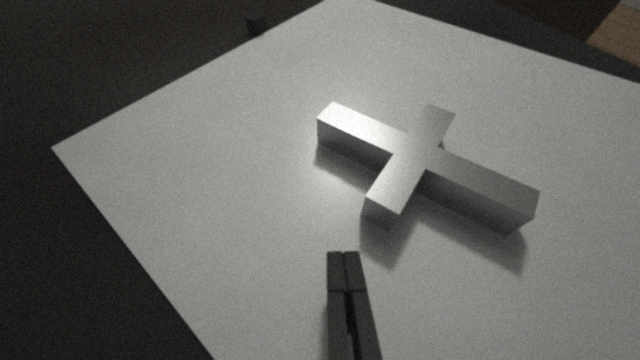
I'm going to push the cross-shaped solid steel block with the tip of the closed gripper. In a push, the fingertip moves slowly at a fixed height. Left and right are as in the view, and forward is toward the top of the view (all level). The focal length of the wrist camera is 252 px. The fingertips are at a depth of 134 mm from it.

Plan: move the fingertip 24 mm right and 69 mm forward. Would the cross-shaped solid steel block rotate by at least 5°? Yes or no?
Yes
